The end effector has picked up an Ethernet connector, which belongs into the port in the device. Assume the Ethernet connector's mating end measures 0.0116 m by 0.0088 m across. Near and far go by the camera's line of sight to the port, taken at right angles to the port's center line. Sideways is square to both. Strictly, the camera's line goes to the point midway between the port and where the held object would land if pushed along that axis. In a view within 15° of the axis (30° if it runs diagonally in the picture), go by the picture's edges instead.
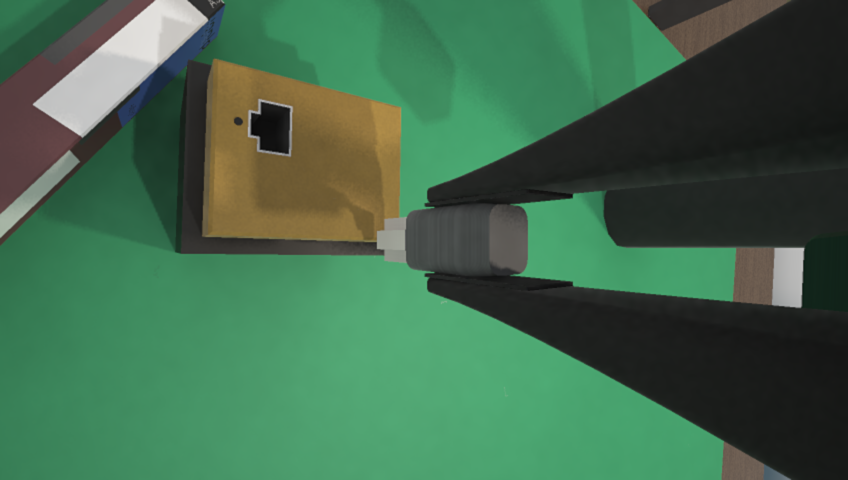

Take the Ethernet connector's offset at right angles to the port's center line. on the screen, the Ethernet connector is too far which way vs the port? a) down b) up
a

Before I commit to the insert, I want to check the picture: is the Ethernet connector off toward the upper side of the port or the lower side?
It's off toward the lower side in the picture.

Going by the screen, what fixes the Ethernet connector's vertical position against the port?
Bring it higher

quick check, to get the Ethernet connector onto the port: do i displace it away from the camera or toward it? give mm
toward the camera, 17 mm

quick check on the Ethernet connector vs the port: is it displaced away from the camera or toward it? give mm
away from the camera, 17 mm

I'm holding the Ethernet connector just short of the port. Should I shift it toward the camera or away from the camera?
I should shift it toward the camera.
